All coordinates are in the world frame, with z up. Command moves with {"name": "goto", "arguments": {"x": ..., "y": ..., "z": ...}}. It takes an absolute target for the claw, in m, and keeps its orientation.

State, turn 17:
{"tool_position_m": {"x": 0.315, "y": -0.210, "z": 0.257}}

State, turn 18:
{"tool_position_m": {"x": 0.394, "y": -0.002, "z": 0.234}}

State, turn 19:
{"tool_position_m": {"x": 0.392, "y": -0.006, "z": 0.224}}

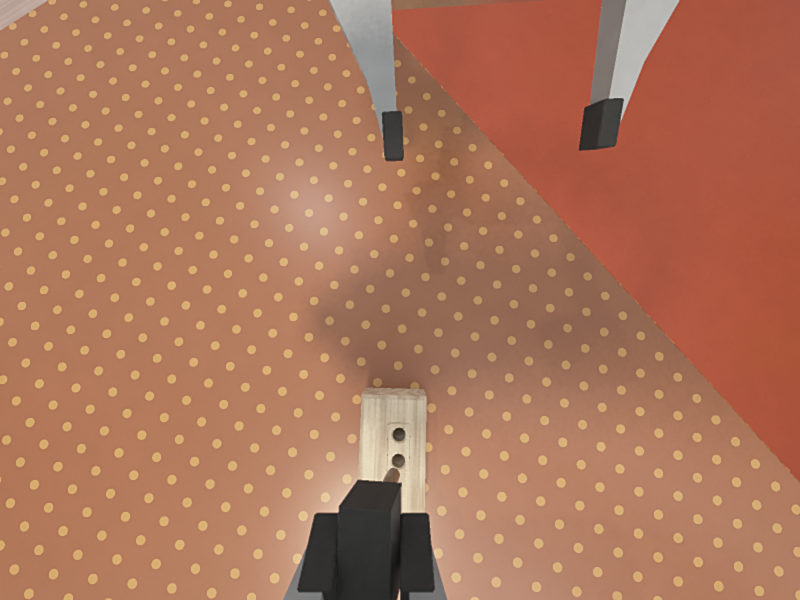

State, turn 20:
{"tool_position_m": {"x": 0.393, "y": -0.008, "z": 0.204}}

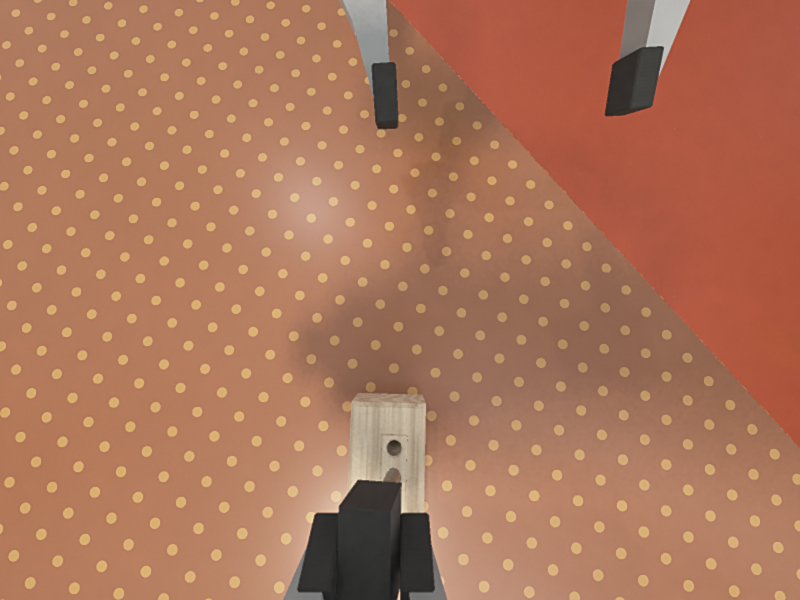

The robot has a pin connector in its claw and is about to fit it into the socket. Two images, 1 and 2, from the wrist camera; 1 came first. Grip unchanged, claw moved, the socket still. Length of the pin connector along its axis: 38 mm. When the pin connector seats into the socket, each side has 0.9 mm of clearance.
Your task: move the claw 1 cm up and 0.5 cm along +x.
{"name": "goto", "arguments": {"x": 0.398, "y": -0.008, "z": 0.214}}

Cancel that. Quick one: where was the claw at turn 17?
{"x": 0.315, "y": -0.210, "z": 0.257}

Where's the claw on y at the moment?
-0.008 m
